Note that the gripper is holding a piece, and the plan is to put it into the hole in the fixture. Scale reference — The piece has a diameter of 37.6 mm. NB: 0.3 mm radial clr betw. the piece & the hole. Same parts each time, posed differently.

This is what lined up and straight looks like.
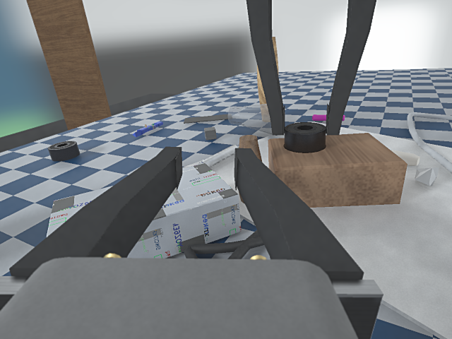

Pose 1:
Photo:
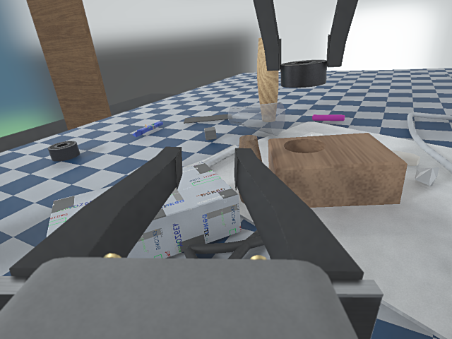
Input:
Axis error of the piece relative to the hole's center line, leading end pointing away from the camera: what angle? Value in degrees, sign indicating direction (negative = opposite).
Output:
0
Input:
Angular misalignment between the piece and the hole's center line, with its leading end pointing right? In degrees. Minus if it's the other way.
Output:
1

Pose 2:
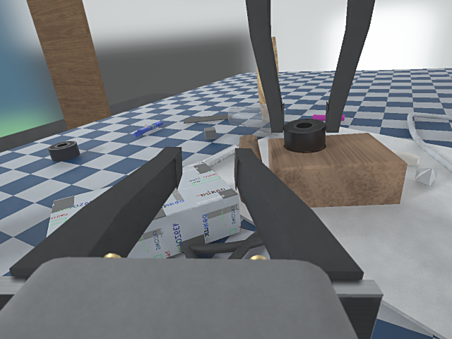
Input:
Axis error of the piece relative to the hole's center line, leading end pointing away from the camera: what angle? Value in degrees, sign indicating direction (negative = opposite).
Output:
4
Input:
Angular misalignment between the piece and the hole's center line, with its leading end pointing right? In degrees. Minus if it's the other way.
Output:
3

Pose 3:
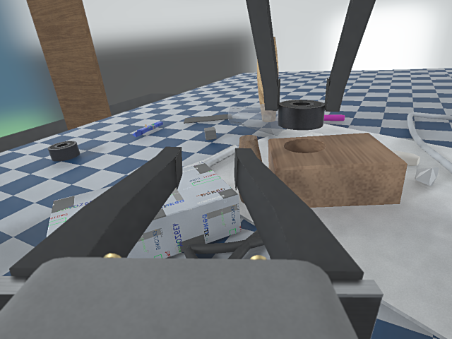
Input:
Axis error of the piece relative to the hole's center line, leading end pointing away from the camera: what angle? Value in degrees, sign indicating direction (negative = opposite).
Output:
-2
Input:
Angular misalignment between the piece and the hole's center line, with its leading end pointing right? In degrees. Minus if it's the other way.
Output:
-2

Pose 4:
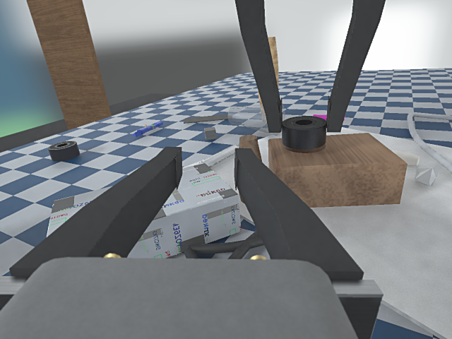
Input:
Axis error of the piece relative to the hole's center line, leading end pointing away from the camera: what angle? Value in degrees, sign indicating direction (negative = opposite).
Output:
2
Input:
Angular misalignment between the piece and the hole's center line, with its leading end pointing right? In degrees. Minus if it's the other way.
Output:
1

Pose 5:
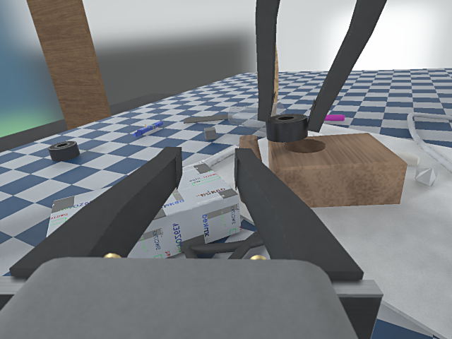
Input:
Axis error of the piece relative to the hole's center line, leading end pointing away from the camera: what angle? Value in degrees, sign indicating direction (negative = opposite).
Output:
-3
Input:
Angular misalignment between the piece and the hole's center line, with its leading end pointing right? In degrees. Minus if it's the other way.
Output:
3

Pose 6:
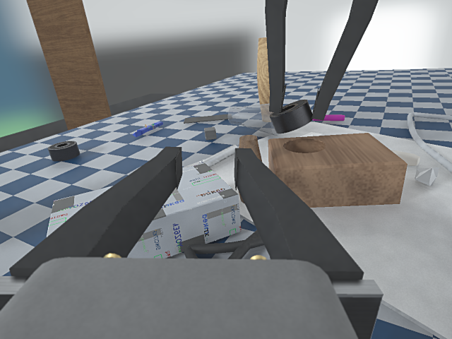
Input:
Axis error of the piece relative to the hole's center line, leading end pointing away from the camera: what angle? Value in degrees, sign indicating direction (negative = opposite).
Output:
-1
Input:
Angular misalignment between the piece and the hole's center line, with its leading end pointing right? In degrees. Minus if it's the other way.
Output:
21
